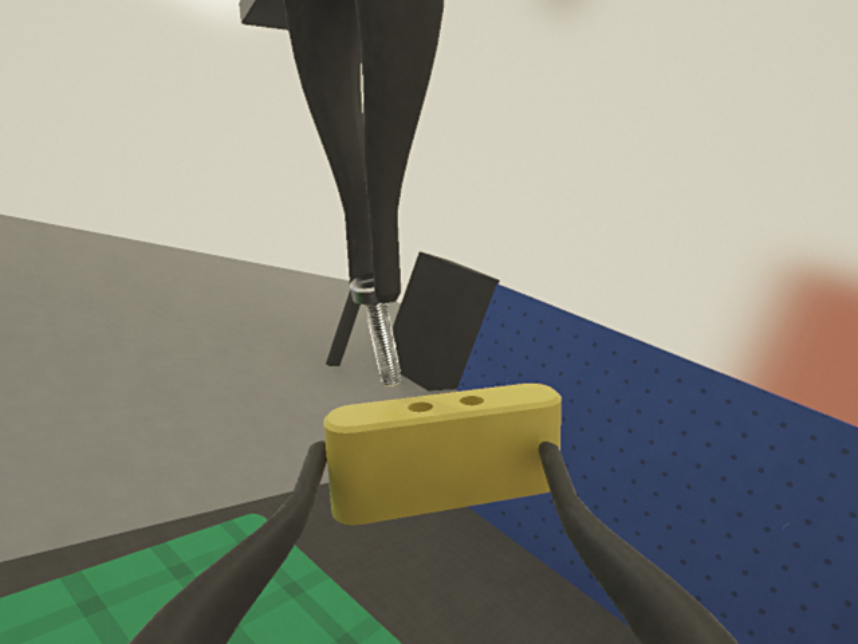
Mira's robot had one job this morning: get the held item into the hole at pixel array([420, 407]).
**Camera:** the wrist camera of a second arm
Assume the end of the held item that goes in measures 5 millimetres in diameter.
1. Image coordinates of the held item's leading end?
x=391, y=381

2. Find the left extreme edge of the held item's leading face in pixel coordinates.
x=381, y=382

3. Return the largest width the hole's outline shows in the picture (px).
25 px

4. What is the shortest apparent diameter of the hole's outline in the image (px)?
10 px

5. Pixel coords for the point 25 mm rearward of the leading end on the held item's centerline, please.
x=372, y=288

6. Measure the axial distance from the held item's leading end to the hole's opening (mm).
4 mm

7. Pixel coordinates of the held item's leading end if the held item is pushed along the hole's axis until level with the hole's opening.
x=392, y=395

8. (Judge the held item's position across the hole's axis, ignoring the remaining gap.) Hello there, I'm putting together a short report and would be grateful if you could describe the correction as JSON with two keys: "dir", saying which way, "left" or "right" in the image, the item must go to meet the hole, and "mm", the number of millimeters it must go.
{"dir": "right", "mm": 6}

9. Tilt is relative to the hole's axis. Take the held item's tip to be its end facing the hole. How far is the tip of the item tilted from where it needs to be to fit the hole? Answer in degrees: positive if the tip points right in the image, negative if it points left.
+7°

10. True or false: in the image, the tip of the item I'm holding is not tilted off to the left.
True

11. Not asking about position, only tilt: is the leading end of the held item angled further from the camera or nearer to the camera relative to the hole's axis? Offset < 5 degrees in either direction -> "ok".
further

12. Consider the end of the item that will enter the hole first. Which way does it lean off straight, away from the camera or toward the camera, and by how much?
Away from the camera, 15°

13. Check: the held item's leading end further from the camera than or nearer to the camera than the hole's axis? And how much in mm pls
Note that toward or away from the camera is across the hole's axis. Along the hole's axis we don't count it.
further, 8 mm

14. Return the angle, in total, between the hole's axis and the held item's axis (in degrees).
16 degrees
